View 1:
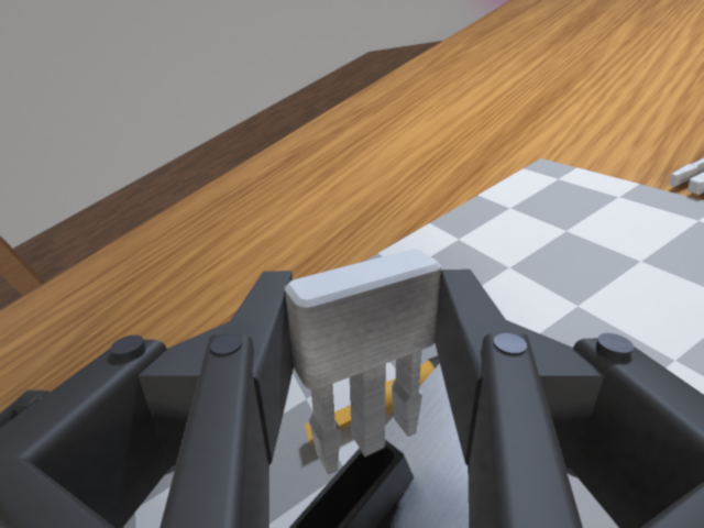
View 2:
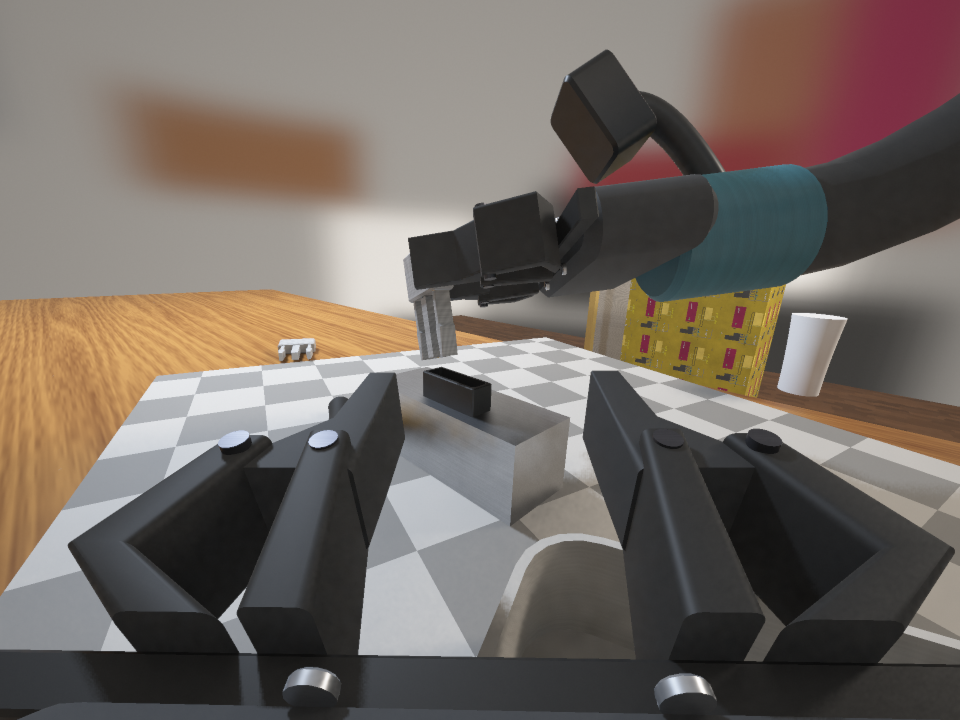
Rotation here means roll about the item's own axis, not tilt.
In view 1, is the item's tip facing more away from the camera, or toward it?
away

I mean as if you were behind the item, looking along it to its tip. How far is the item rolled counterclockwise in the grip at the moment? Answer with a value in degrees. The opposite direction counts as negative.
+28.9

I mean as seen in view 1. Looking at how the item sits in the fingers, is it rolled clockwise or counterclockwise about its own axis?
counterclockwise

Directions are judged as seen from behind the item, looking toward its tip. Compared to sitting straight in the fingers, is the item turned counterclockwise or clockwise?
counterclockwise
